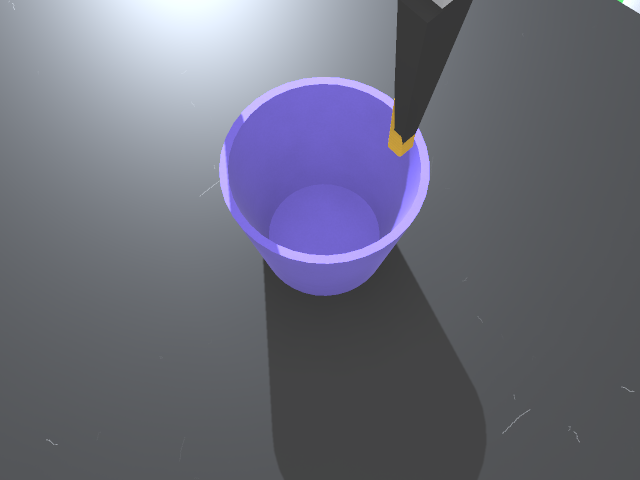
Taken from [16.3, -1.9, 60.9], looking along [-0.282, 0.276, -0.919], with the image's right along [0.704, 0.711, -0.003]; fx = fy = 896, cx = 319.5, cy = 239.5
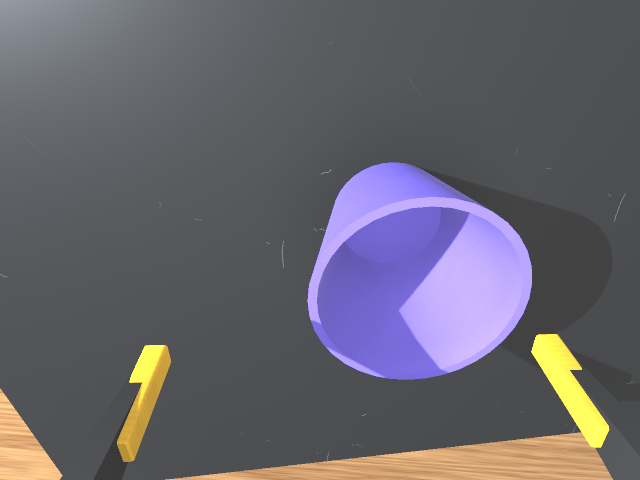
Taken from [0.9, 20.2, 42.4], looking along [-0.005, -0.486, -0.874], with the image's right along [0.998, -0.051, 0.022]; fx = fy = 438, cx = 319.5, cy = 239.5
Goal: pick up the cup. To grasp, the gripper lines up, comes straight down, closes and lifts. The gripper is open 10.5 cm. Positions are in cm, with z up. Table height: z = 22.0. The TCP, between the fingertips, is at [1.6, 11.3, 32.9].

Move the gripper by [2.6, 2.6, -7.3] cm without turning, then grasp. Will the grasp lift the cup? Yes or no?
No

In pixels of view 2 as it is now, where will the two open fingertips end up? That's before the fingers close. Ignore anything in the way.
[269, 172] and [527, 166]

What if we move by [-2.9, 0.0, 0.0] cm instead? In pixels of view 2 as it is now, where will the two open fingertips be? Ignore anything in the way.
[71, 358] and [434, 348]

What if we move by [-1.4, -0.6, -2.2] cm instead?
[150, 323] and [460, 315]

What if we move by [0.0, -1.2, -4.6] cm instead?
[209, 293] and [475, 286]

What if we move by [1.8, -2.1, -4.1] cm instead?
[256, 316] and [521, 309]

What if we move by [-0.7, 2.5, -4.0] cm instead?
[166, 215] and [475, 207]

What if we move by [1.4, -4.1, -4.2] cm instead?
[252, 352] and [502, 345]

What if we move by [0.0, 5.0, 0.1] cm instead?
[122, 195] and [573, 184]
